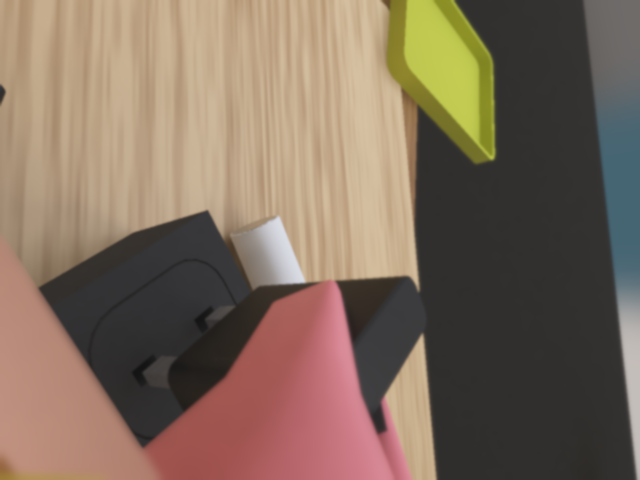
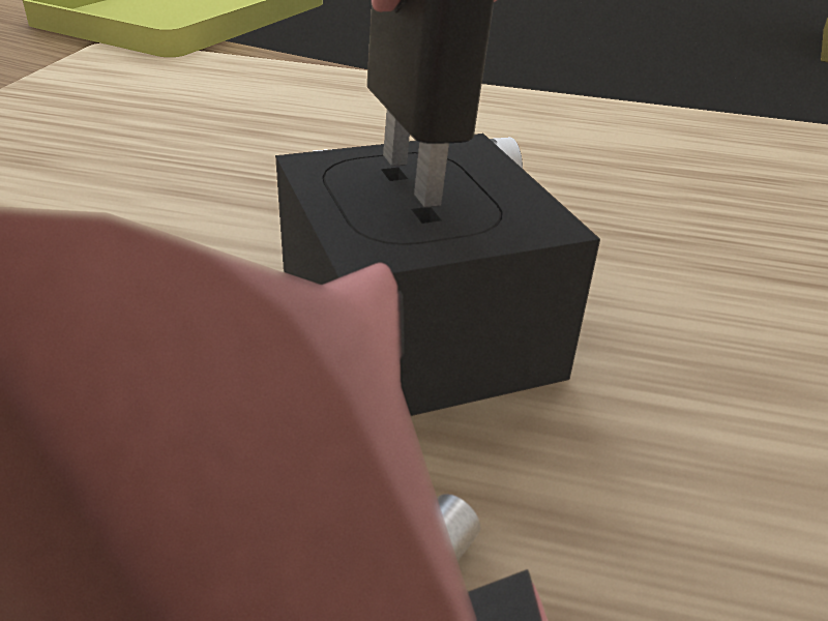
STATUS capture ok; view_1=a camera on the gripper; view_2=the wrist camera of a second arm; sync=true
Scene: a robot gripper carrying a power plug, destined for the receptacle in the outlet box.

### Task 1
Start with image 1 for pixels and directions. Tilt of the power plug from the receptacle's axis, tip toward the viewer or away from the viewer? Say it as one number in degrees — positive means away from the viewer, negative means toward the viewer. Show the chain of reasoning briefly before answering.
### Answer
Tip at (186, 343)
50 mm back along its center line: (342, 348)
If it were straight, that would be at (338, 336)
The difference has a component of 4.6 px away from the viewer
At about 3.09 px/mm, that's 4.6 / 3.09 = 1.5 mm
Its rear end leans asin(1.5 / 50) = 2° that way, so its tip points toward the viewer
So: -2
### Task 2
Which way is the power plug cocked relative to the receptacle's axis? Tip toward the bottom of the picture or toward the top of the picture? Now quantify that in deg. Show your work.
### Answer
Tip at (186, 343)
50 mm back along its center line: (342, 348)
If it were straight, that would be at (338, 336)
The difference has a component of 11.7 px toward the bottom of the picture
At about 5.14 px/mm, that's 11.7 / 5.14 = 2.3 mm
Its rear end leans asin(2.3 / 50) = 3° that way, so its tip points toward the top of the picture
So: up, 3°
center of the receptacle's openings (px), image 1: (178, 343)
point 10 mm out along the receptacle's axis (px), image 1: (202, 342)
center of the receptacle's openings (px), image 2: (409, 193)
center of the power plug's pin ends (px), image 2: (410, 180)
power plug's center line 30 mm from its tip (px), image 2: (423, 50)
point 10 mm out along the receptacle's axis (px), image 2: (411, 154)
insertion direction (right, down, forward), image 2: [-0.04, 0.81, 0.58]
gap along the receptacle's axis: 3.3 mm
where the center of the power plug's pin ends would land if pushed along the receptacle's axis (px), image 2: (409, 193)
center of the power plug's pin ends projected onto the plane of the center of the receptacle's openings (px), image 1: (178, 343)
